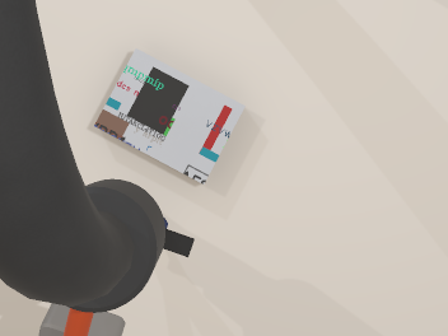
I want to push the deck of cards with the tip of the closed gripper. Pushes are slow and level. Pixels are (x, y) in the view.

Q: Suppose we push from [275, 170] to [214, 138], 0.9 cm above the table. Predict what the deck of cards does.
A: It slides along with almost no turn.
